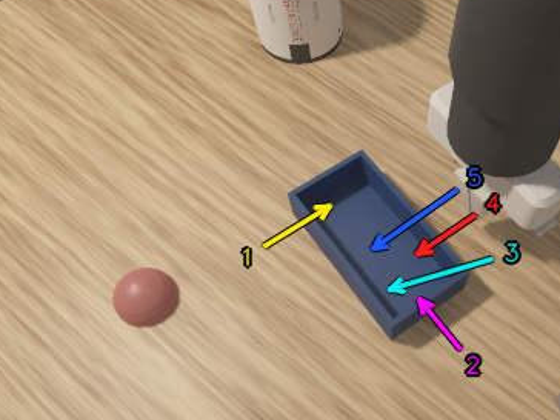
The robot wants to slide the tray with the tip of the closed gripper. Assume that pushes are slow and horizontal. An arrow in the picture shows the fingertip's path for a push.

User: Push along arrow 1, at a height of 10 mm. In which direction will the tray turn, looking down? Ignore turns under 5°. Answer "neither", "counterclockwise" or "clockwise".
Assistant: clockwise
